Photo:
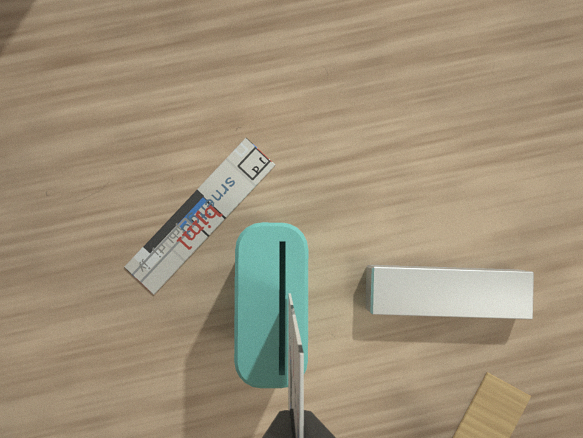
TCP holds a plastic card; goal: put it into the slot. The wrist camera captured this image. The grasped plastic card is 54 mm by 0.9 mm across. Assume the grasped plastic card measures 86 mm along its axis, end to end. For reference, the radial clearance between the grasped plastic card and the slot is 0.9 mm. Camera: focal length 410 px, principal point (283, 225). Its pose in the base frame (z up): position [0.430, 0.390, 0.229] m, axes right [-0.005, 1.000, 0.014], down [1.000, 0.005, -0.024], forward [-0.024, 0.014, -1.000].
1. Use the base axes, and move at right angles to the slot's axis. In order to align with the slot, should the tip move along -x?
yes
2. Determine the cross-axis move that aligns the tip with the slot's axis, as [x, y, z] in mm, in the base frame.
[-20.7, -3.0, 0.0]
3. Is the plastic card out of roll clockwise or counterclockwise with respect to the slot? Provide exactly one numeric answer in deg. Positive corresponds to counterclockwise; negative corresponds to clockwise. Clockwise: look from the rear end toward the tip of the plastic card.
0
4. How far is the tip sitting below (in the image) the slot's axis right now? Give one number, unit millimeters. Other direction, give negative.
20.7
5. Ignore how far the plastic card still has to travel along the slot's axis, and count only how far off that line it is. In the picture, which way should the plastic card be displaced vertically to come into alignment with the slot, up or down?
Up
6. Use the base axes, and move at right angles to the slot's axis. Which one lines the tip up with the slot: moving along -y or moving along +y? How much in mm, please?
3.0 mm -y
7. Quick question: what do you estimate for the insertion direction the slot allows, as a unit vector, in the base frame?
[0.00, 0.00, -1.00]
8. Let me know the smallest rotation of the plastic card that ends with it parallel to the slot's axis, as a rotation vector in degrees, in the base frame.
[0, 0, 0]
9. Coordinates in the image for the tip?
(289, 359)
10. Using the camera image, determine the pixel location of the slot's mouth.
(282, 308)
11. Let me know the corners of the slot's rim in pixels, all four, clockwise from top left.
(279, 241), (285, 241), (285, 375), (278, 375)
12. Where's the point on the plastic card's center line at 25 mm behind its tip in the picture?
(291, 380)
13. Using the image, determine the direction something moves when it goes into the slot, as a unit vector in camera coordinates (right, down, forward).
[-0.01, 0.02, 1.00]
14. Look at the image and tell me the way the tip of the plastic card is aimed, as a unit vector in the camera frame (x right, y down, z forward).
[-0.01, 0.02, 1.00]
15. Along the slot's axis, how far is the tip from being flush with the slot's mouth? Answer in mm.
Can't tell exactly when looking along the axis: about 0 to 16 mm. A look from the side would help.
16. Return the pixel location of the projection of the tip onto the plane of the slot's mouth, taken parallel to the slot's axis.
(289, 357)
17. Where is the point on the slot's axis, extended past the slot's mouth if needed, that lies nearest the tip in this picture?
(282, 308)
